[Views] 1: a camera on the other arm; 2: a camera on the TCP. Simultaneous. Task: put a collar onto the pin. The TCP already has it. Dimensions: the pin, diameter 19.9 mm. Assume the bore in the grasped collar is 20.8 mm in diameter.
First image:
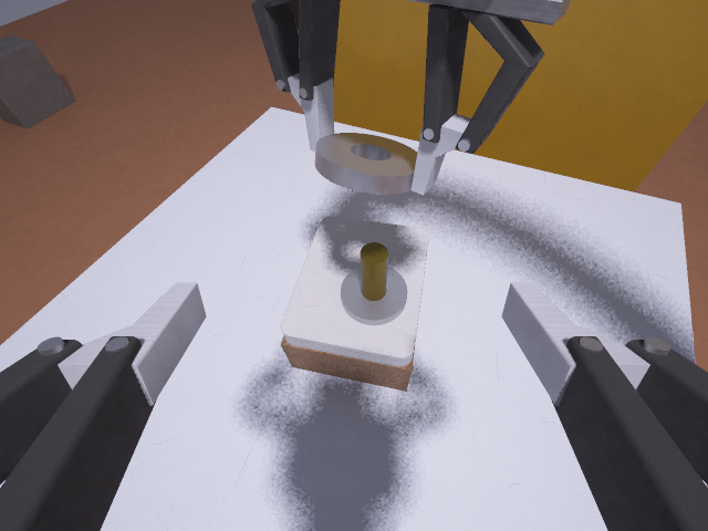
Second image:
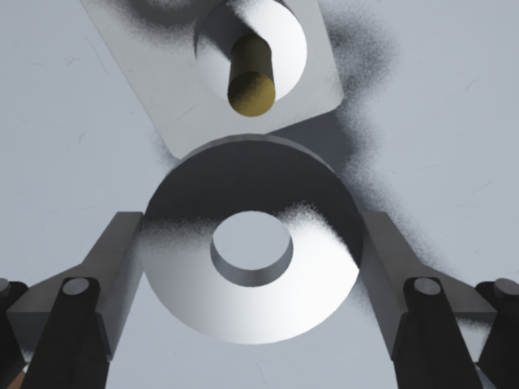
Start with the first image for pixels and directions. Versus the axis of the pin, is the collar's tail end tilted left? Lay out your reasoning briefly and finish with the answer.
Leading end at [367, 169]
10 mm back along its center line: [371, 150]
If it were straight, that would be at [367, 153]
The difference has a component of 3.6 px right
At about 2.0 px/mm, that's 3.6 / 2.0 = 1.8 mm
Its tail end leans asin(1.8 / 10) = 10° that way, so its leading end points left
=> No

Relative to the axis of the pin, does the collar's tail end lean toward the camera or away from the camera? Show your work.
If it were straight, the collar would be seen about 52° from end-on
It's seen about 68° from end-on
Its tail end leans 68 - 52 = 16° away from the camera, so its leading end points toward the camera
=> Away

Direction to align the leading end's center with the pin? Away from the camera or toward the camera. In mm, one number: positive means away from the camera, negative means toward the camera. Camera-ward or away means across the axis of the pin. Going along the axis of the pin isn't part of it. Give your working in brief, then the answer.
The first image: leading end at [367, 169], pin at [374, 253]
The second image: leading end at [251, 235], pin at [251, 94]
Let g be the gap along the axis, d the offset away from the first image's camera, and s the offset to the right in the first image
s ≈ -3.8 mm
In the first image it looks 43.4 mm out along the axis: 0.62 g + 0.78 d + 0.01 s = 43.4
In the second image it looks 36.7 mm out along the axis: 0.39 g - 0.77 d - 0.5 s = 36.7
Solving: g = 77.5 mm, d = -5.9 mm
=> 5.9

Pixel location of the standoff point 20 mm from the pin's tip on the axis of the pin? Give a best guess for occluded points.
[374, 234]

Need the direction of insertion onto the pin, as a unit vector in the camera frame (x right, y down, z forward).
[0.04, 0.59, 0.80]

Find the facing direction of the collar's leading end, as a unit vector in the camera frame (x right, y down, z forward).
[-0.15, 0.77, 0.62]

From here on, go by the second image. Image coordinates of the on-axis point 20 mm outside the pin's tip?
[251, 116]

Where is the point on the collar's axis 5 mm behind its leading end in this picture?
[251, 243]

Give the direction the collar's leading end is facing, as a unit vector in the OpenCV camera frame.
[-0.01, -0.31, 0.95]

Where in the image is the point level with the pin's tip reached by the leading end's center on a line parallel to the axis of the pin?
[251, 110]

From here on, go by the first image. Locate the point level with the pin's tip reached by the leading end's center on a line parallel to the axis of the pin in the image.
[368, 259]
